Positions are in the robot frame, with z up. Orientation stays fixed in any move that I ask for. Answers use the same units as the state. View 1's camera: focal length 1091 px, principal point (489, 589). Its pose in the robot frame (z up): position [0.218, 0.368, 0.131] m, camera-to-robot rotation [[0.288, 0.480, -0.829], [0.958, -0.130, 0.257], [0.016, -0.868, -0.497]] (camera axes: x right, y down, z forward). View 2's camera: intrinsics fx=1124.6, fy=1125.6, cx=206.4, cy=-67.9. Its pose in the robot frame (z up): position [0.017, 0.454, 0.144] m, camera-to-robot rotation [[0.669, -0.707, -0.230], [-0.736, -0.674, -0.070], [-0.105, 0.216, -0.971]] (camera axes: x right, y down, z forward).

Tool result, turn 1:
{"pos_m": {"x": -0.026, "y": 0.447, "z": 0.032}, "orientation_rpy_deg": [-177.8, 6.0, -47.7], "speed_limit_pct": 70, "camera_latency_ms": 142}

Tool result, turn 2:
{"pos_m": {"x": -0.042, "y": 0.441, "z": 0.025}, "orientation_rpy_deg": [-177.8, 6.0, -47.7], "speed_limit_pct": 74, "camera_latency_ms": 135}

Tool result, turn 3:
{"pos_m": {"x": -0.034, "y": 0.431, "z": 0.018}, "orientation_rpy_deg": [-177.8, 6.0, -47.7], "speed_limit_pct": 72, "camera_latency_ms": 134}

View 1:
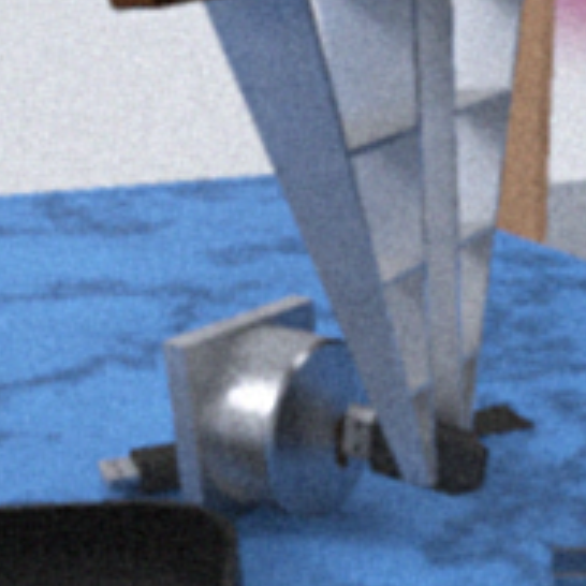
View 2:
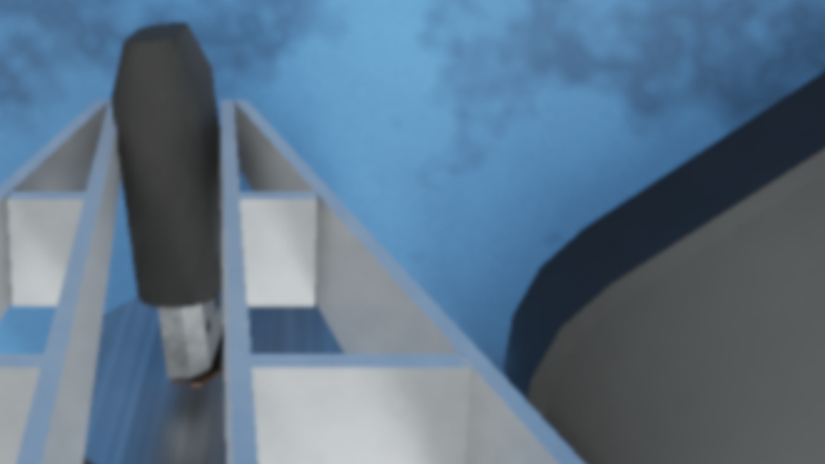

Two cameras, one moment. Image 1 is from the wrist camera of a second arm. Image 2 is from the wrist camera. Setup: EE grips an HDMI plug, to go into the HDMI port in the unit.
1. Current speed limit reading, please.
72%
